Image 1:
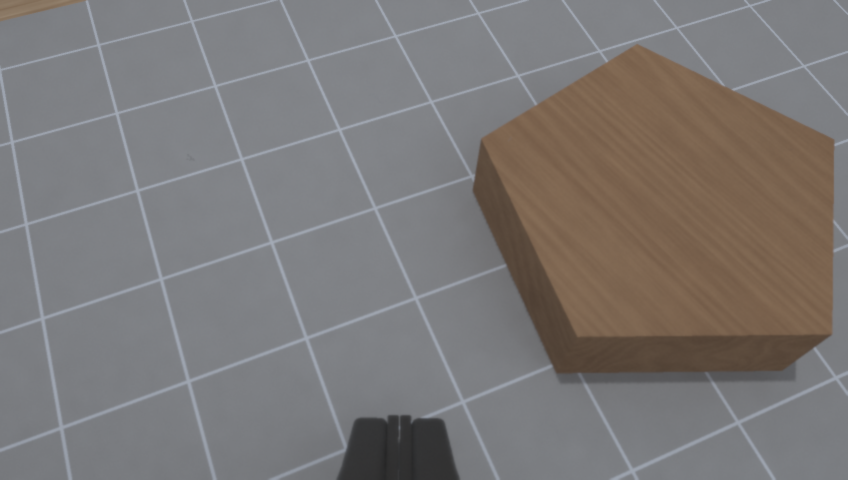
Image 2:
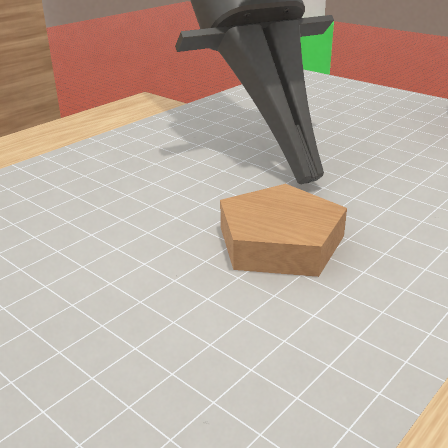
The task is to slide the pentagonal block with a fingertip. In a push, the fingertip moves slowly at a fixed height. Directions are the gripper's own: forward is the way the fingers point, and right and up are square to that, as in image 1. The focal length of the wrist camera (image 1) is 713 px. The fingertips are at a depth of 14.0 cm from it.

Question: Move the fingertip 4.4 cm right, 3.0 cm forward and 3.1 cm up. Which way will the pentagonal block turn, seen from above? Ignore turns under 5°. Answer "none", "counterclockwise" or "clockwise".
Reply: none

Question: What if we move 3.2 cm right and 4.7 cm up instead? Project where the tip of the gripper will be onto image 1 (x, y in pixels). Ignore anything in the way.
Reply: [579, 213]
